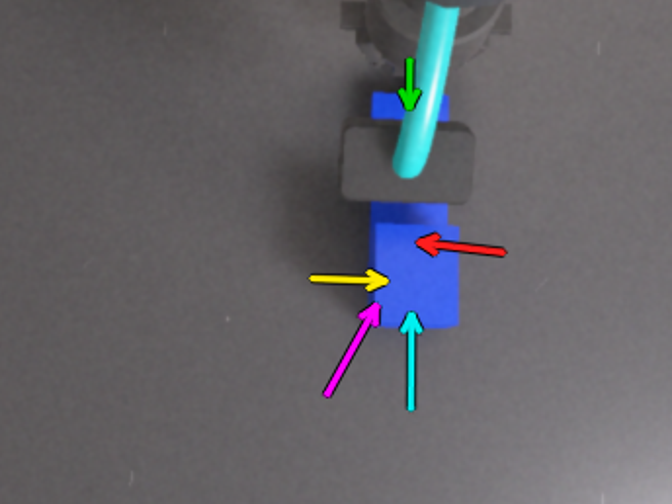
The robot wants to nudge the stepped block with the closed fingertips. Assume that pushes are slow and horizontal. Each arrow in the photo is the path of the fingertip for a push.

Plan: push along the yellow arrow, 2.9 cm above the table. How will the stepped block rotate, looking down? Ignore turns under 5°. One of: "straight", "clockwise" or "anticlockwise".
anticlockwise
